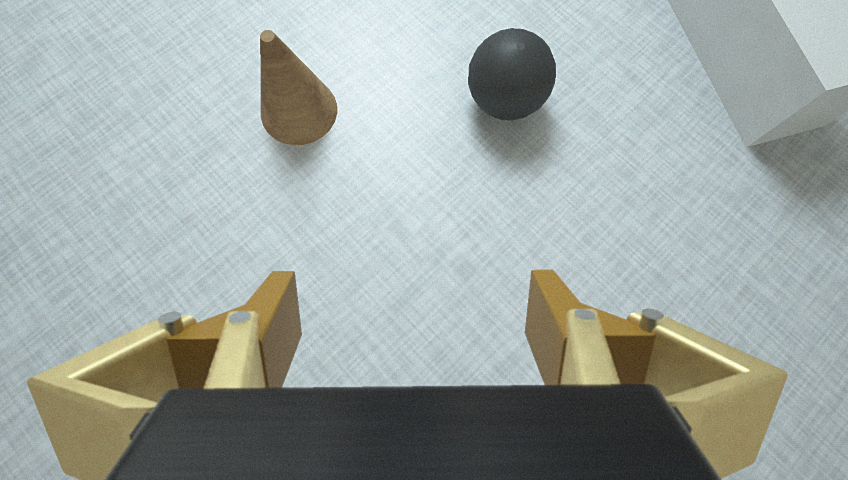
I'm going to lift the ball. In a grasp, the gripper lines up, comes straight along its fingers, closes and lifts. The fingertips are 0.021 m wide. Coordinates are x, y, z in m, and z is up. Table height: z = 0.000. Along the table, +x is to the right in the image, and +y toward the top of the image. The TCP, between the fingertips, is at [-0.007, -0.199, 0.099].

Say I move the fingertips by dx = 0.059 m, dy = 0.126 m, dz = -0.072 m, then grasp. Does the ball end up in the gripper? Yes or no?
Yes
